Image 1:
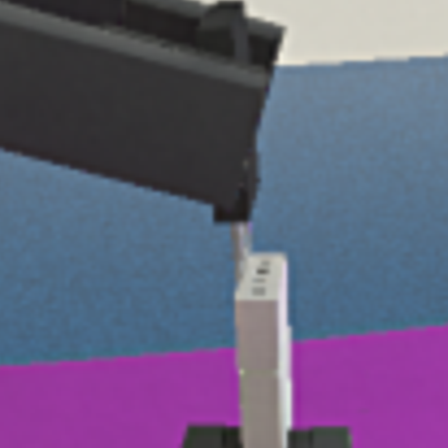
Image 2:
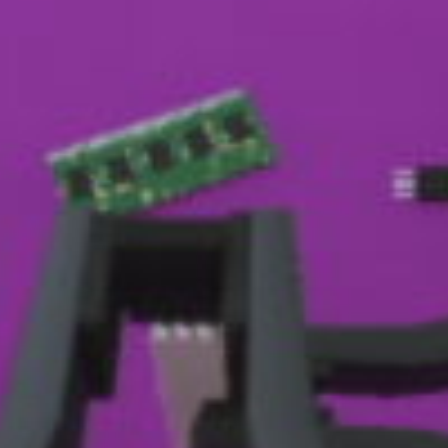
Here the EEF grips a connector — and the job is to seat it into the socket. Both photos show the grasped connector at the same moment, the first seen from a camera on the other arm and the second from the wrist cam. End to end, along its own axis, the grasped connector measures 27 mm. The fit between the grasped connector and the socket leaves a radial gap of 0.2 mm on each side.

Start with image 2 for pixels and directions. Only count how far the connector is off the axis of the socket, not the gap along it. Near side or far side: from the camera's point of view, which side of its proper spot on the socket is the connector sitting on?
Near side
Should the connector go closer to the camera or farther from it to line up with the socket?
Farther
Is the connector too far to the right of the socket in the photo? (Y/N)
N
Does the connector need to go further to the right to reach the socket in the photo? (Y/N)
Y
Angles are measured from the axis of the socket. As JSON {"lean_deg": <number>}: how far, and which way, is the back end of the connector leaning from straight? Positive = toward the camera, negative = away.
{"lean_deg": 3}
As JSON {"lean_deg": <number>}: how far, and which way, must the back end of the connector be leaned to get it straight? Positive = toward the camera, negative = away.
{"lean_deg": -3}
